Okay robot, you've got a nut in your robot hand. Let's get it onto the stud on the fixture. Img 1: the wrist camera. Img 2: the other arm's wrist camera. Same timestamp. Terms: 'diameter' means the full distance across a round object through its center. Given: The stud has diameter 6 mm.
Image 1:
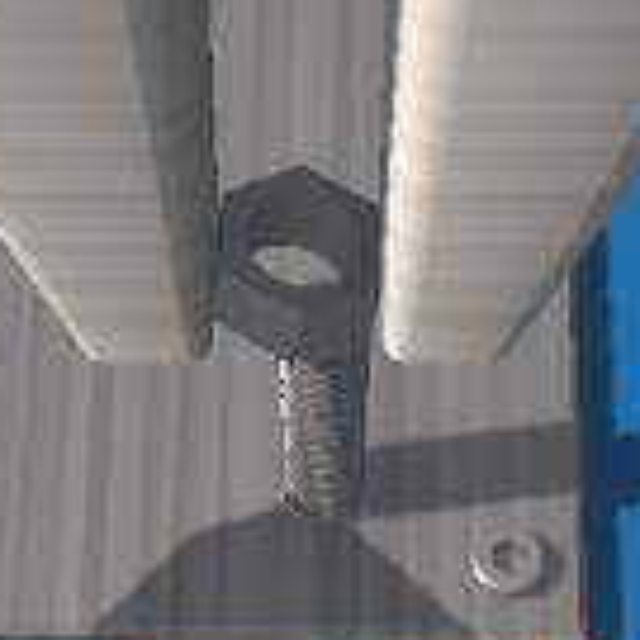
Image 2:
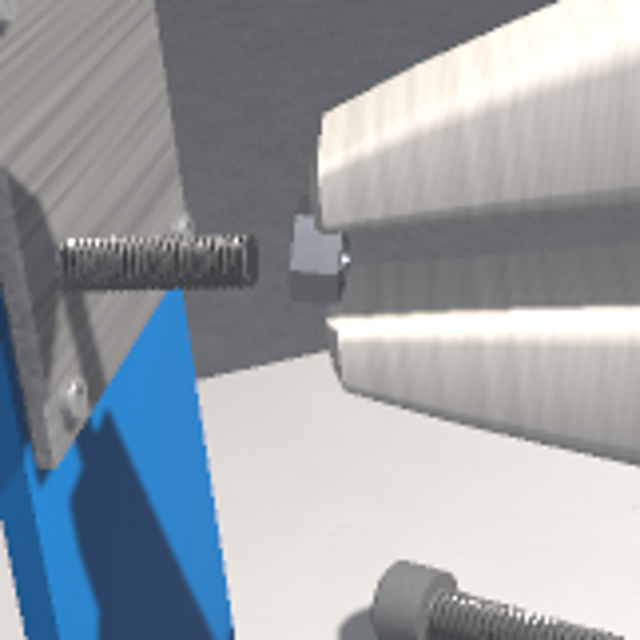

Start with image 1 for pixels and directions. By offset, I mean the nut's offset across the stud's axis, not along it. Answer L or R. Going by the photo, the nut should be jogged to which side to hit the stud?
R
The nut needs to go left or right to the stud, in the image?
Right
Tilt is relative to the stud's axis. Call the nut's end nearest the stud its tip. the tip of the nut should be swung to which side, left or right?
right
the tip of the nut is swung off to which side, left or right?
left
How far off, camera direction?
1.8 mm too close to the camera.
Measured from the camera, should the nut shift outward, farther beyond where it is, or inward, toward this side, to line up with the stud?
Outward
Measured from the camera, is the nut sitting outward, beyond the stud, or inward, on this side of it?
Inward
